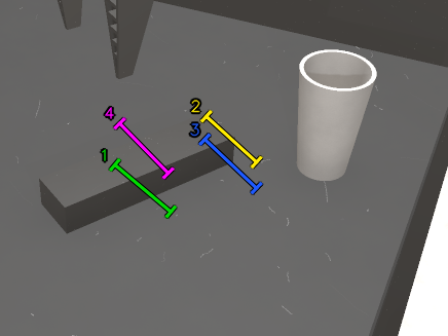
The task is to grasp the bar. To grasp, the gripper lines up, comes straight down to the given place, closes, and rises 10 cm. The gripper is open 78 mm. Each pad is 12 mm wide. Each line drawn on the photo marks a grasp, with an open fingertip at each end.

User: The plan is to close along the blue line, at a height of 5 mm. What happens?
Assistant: A finger hits the bar on the way in.
